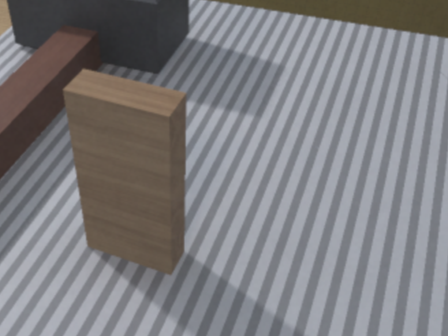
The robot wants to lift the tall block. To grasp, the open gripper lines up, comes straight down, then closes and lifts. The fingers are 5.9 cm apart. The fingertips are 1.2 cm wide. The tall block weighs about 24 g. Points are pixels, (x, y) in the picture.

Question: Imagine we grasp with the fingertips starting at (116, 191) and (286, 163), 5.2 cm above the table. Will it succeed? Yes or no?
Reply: No
